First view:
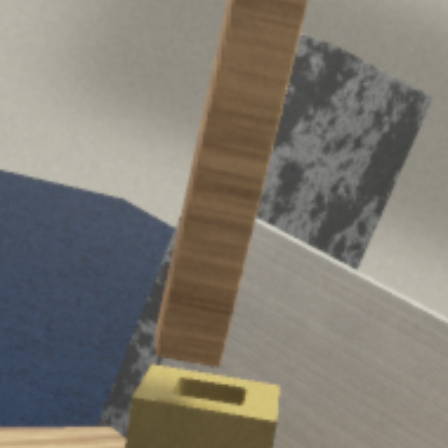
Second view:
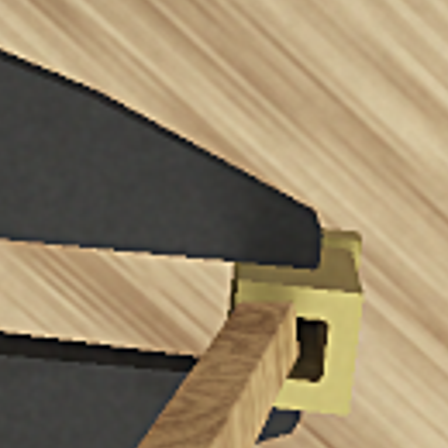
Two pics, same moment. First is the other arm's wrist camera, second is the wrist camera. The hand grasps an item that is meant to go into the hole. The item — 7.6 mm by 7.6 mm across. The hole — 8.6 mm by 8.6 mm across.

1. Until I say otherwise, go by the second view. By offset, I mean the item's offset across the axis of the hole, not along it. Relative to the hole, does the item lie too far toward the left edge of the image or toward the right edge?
It lies too far toward the left edge.
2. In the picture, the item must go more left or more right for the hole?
More right
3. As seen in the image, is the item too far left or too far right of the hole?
Too far left
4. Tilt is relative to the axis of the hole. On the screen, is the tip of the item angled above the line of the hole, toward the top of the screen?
Yes
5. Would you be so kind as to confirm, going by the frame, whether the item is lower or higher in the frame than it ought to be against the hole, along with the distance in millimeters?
Higher, 3.7 mm
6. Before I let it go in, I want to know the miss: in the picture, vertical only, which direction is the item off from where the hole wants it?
Up
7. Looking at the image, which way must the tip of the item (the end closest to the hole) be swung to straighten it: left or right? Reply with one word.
left
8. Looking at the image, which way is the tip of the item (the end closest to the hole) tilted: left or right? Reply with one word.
right
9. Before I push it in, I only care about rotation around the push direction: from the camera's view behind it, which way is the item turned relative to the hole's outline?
Counterclockwise
